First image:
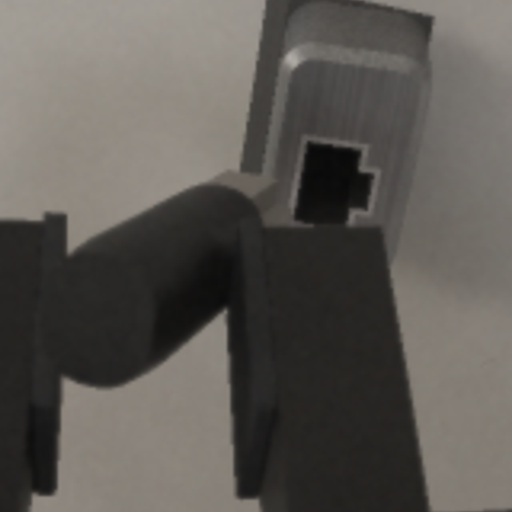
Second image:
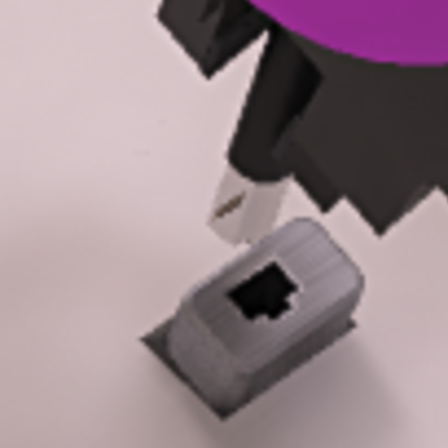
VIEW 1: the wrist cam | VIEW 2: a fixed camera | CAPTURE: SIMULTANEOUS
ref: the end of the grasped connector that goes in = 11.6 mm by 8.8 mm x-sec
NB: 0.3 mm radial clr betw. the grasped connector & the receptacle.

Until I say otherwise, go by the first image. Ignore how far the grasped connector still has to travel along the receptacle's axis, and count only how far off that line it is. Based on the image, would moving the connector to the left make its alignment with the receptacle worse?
Yes

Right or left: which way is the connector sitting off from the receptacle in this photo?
left

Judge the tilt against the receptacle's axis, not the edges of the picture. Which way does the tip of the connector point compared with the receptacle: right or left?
Right

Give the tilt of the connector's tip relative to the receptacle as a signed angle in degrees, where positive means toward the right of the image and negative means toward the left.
+11°

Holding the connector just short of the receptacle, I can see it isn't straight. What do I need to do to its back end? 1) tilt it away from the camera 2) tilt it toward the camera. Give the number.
1
